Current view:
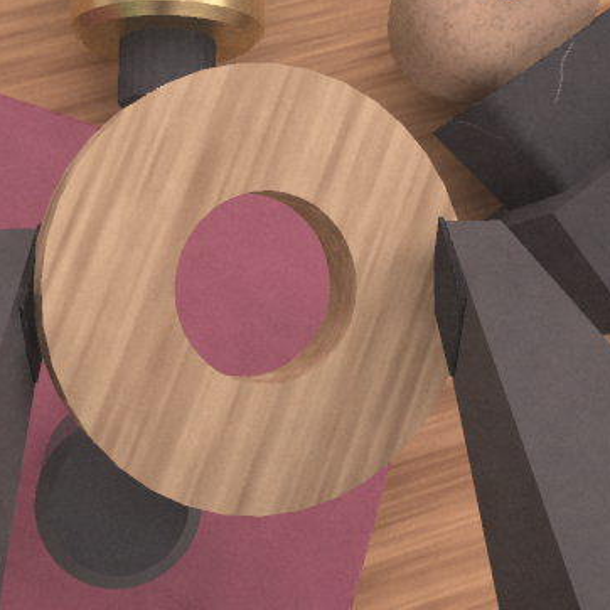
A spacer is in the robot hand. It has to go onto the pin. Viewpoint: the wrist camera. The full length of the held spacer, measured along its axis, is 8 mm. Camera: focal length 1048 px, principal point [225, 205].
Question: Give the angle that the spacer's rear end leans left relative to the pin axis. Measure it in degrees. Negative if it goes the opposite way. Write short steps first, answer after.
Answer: Leading end at [245, 284]
10 mm back along its center line: [274, 288]
If it were straight, that would be at [260, 279]
The difference has a component of 14.6 px right
At about 8.64 px/mm, that's 14.6 / 8.64 = 1.7 mm
Its rear end leans asin(1.7 / 10) = 10° that way, so its leading end points left
=> -10
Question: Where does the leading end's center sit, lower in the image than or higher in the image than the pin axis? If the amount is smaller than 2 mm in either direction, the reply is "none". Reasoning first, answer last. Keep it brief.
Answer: Leading end at [245, 284], pin at [120, 504]
Gap along the axis ≈ 12.6 mm
Pushed straight on, it lands at [230, 290]
Its miss has a component of 212.6 px up in the image
Scale that way ≈ 7.7 px/mm
Offset = 212.6 / 7.7 = 27.6 mm
=> Higher
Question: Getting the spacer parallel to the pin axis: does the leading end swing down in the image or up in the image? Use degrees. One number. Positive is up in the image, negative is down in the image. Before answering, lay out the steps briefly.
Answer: Leading end at [245, 284]
10 mm back along its center line: [274, 288]
If it were straight, that would be at [260, 279]
The difference has a component of 9.0 px down in the image
At about 8.79 px/mm, that's 9.0 / 8.79 = 1.0 mm
Its rear end leans asin(1.0 / 10) = 6° that way, so its leading end points up in the image
=> -6
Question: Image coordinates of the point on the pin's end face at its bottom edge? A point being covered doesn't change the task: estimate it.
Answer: [119, 576]
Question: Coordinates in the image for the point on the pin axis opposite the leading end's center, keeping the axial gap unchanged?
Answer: [125, 519]
